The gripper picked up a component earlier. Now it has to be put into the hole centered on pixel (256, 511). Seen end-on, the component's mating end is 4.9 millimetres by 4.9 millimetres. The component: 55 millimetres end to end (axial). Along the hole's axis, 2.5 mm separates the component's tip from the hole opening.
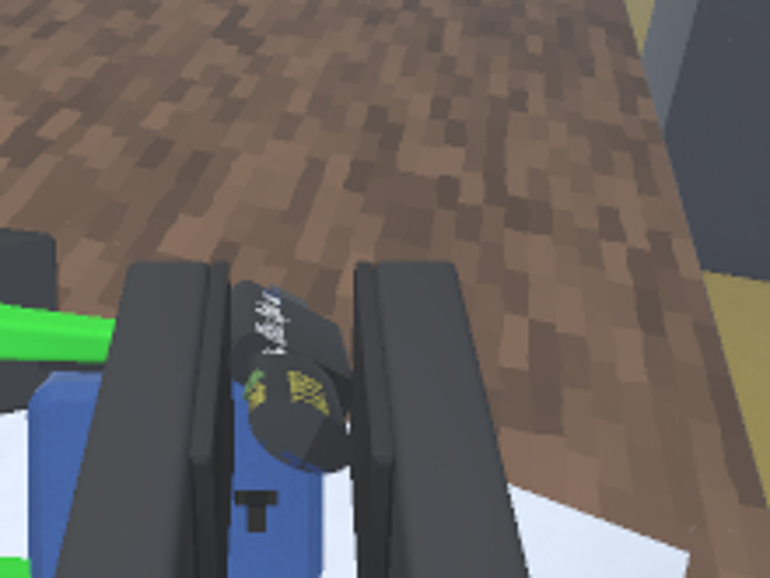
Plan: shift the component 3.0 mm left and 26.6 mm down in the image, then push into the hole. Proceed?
Not yet. Turn the component 27 deg counterclockwise, as seen from its back end. Then make that move, and slide it straight in.
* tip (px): [279, 309]
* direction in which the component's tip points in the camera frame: [-0.04, -0.06, 1.00]
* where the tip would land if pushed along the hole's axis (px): [279, 306]
